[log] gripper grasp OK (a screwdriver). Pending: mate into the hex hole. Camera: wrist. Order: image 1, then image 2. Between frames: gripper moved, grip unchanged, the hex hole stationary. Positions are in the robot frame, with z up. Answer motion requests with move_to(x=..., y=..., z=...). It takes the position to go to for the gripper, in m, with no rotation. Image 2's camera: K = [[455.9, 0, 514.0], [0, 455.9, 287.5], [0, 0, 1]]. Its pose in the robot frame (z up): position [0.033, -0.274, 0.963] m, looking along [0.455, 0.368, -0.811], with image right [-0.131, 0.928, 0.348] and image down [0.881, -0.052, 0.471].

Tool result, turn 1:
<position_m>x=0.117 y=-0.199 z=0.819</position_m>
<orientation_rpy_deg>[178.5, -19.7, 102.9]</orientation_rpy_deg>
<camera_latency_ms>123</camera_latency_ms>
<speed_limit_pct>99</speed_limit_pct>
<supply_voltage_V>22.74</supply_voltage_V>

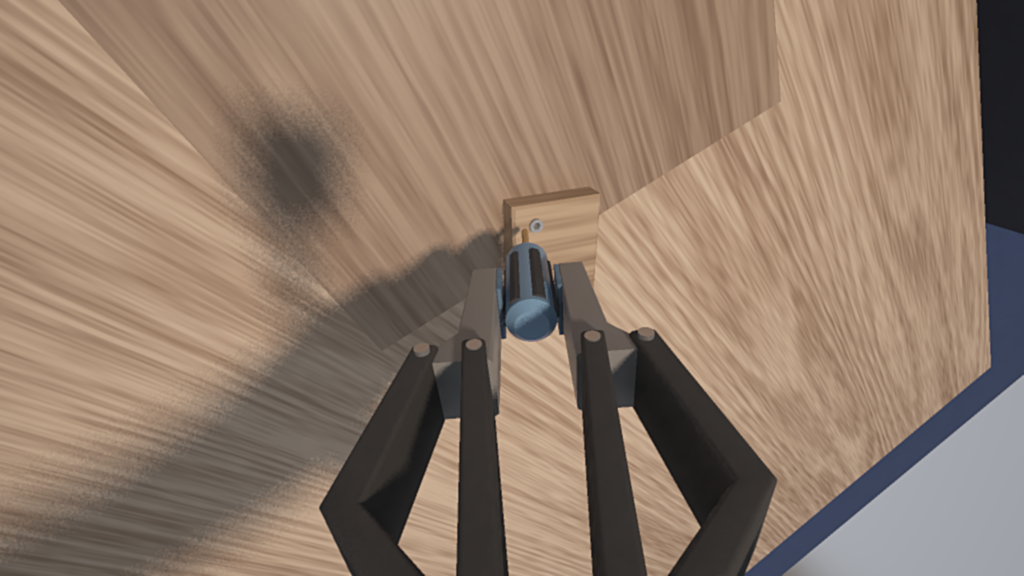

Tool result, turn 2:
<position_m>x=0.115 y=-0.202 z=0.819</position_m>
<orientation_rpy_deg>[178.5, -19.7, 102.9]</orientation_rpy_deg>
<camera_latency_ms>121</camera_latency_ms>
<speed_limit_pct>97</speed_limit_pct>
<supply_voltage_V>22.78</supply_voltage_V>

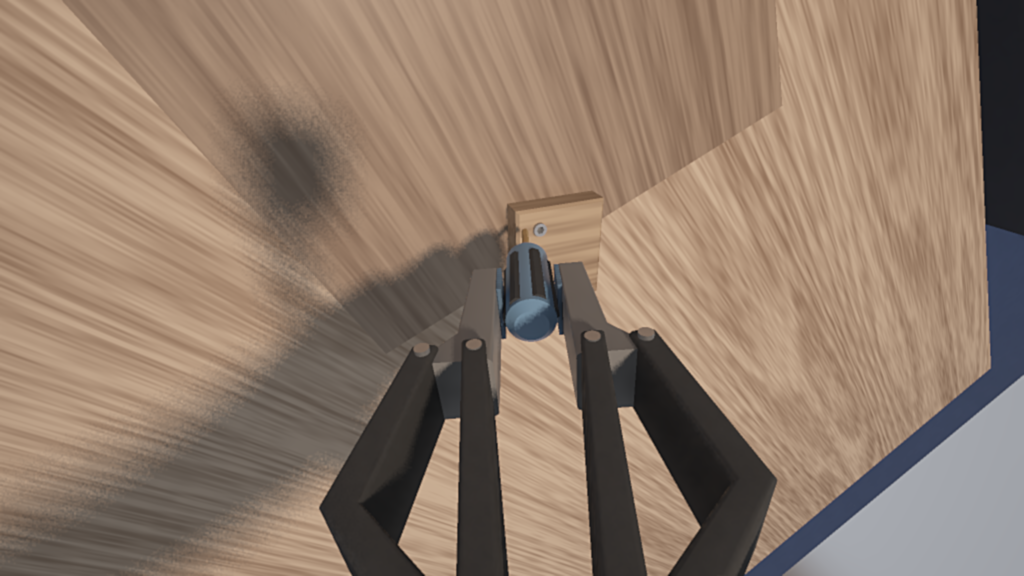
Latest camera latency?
121 ms

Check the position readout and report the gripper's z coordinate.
0.819 m
